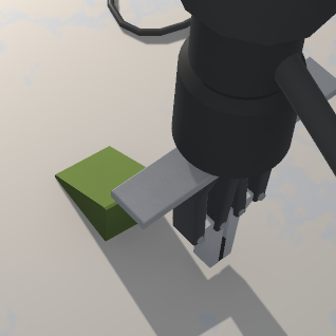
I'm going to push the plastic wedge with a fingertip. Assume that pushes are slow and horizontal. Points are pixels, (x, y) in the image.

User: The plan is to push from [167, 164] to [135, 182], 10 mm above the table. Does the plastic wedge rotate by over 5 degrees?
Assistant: No
